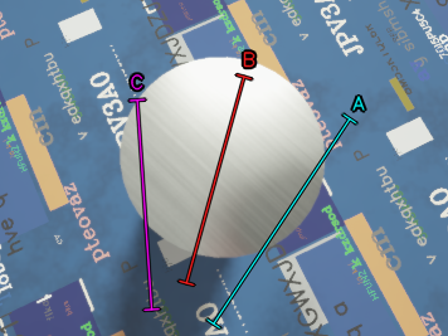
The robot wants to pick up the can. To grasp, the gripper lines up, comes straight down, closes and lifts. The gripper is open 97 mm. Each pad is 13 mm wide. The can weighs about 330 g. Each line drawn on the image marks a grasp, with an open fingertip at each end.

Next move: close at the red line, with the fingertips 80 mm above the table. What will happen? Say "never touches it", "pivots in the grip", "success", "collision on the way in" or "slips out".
success
